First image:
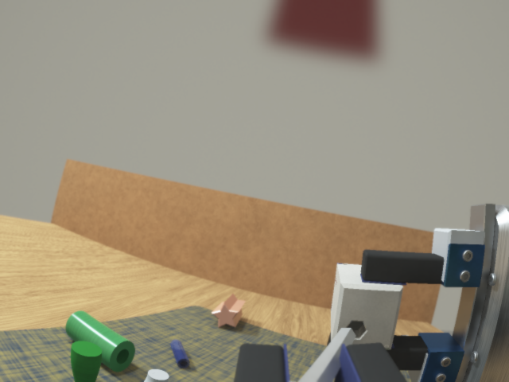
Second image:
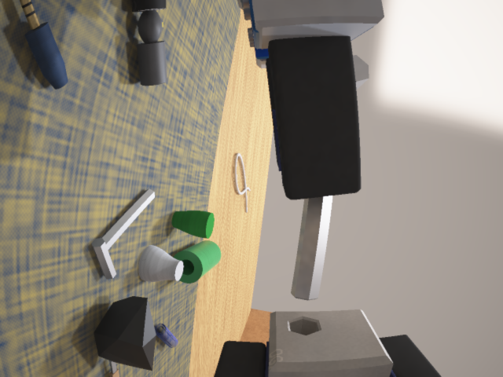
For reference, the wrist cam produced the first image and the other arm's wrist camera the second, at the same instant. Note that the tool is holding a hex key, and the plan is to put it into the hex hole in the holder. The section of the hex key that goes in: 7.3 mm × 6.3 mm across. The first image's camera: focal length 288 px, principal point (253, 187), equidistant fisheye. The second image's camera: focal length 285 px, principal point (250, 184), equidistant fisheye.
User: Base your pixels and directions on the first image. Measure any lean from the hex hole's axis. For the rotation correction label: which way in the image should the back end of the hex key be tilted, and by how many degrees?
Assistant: Right, 10°

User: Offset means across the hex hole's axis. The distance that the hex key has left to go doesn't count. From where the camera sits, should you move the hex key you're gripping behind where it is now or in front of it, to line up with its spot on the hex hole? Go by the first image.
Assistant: Behind

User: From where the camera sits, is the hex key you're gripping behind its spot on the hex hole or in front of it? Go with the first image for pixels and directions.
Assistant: In front

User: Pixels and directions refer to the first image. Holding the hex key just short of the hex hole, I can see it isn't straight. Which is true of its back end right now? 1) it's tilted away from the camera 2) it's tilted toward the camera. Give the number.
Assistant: 2

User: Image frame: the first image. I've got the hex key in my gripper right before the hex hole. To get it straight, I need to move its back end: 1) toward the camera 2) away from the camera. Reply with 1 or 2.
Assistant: 2

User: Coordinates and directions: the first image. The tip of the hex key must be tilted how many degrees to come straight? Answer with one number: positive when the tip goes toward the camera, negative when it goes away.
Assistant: +10°

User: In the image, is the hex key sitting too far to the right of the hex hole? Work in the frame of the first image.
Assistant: No

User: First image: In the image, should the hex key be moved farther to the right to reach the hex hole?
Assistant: Yes

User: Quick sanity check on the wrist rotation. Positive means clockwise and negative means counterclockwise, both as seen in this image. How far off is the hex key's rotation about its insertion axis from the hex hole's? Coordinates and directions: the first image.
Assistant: -10°

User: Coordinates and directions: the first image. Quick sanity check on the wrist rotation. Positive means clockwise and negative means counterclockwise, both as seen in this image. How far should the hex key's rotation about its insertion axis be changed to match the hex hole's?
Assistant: 10°

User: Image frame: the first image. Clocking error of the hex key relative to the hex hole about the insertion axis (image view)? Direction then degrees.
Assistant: CCW 10 deg
